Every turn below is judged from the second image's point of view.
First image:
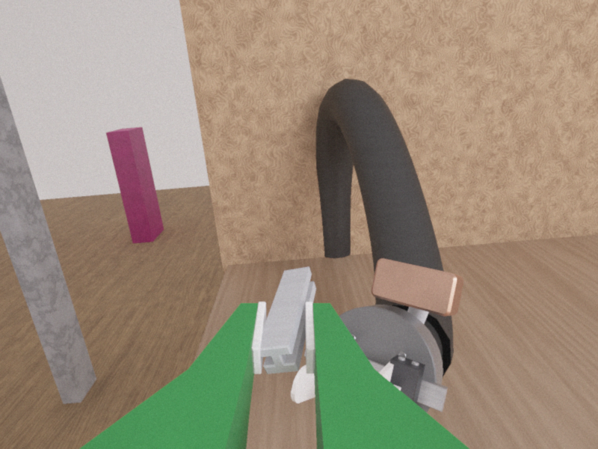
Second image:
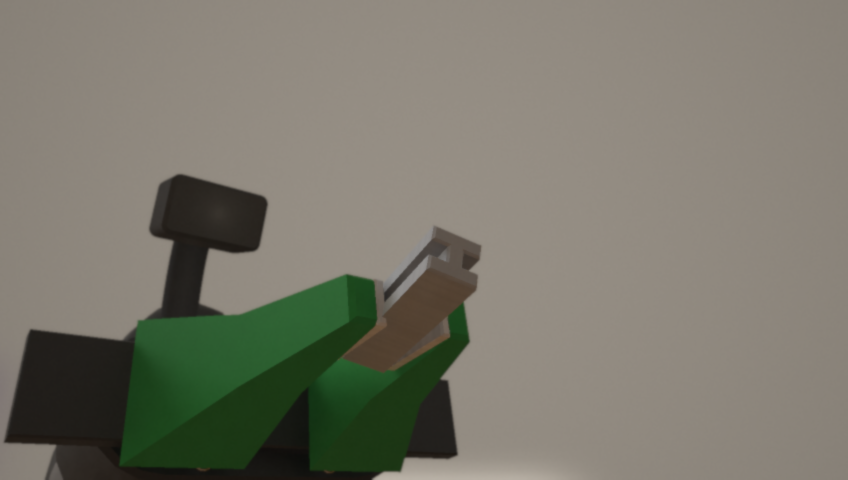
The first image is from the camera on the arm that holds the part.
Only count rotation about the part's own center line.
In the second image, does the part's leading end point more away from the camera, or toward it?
Toward
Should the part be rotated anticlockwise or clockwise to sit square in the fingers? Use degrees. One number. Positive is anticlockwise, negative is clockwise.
16.4
